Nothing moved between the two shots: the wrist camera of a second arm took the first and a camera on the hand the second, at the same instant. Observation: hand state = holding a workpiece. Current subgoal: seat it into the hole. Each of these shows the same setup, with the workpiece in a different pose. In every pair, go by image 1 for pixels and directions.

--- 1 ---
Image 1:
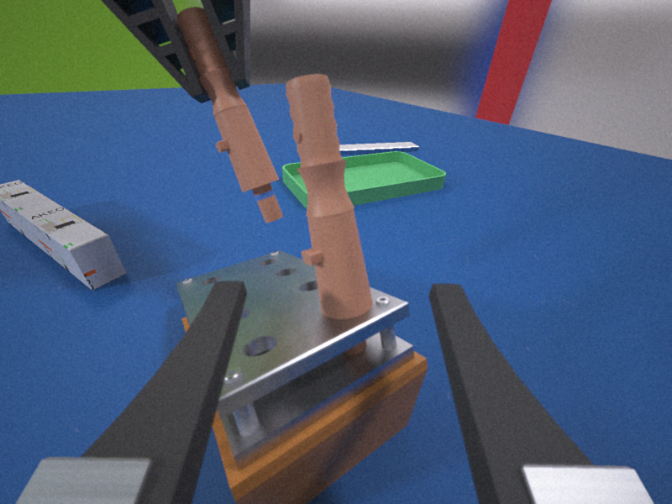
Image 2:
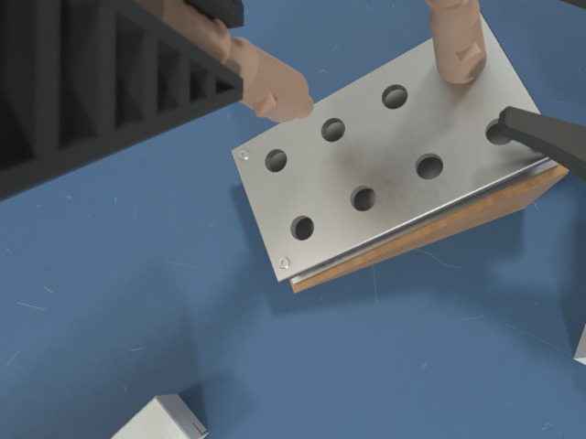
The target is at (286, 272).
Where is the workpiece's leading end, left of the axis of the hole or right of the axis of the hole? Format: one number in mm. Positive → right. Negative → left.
0.4
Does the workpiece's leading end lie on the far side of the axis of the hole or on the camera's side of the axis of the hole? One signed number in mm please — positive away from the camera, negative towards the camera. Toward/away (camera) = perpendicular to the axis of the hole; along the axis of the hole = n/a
3.0
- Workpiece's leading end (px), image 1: (274, 219)
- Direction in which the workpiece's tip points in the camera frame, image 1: [0.32, 0.90, 0.29]
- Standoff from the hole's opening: 25.0 mm

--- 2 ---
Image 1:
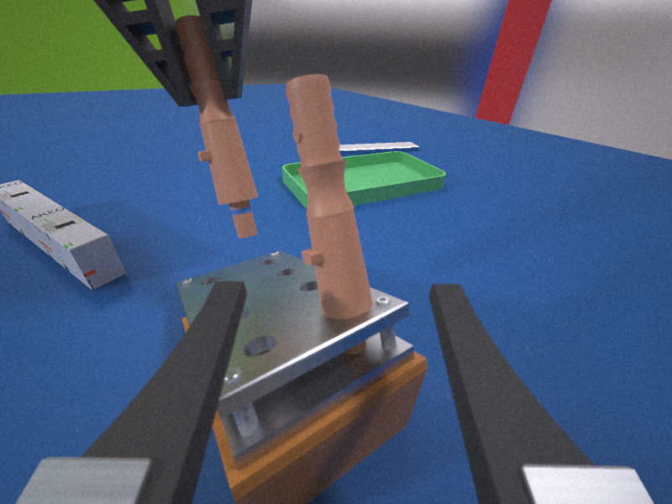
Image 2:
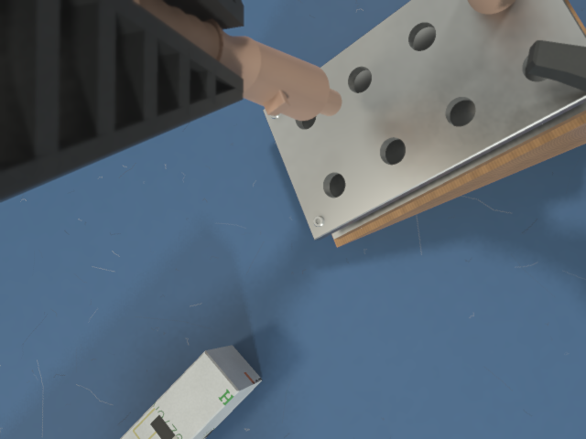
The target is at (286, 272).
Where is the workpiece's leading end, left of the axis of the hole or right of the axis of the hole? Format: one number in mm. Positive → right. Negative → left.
-12.6
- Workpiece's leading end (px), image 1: (248, 235)
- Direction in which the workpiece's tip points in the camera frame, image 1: [0.17, 0.94, 0.28]
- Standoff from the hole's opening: 20.5 mm

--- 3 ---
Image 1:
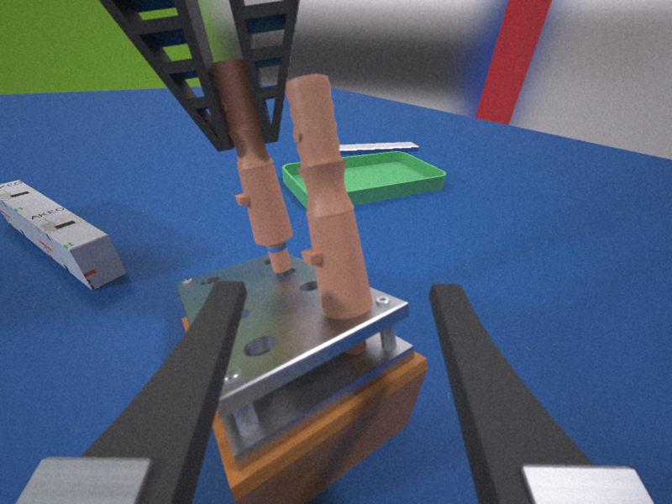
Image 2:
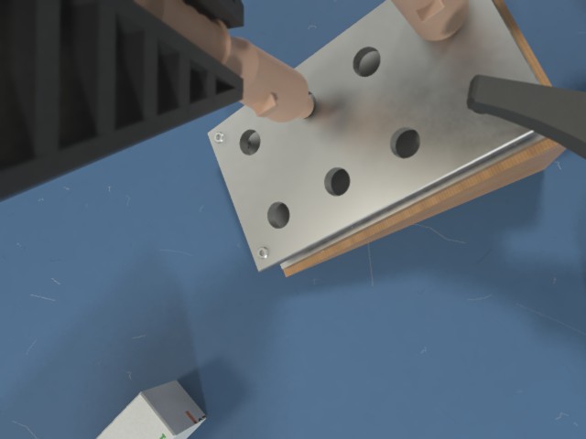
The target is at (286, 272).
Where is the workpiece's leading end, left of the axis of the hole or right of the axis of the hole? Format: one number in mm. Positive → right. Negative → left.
-1.2
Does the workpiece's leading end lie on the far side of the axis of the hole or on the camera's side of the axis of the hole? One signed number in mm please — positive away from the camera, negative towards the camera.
-0.7
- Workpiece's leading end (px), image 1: (282, 268)
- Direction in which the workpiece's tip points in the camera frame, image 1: [0.15, 0.89, 0.43]
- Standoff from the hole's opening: 2.5 mm
